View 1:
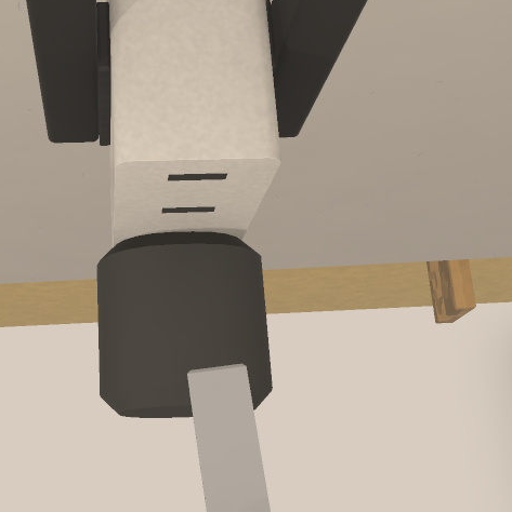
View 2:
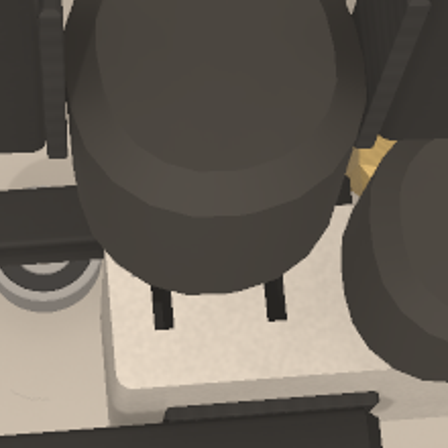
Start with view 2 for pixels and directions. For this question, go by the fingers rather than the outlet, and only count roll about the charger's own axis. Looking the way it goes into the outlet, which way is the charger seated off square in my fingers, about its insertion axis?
Counterclockwise
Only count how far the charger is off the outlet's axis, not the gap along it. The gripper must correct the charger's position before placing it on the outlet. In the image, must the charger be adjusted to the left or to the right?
To the right
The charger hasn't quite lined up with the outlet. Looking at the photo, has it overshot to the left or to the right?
It has overshot to the left.
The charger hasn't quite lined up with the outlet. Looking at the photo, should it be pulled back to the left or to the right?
It should be pulled back to the right.
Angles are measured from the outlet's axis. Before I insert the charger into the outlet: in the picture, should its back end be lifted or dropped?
Dropped
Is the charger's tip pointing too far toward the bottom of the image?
Yes
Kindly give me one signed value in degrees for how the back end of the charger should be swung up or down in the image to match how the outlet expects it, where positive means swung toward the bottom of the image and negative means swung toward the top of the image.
+5°
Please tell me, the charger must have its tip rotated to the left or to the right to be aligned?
To the left.
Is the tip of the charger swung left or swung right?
It's swung right.
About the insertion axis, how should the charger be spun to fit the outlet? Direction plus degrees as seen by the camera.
CW 6°
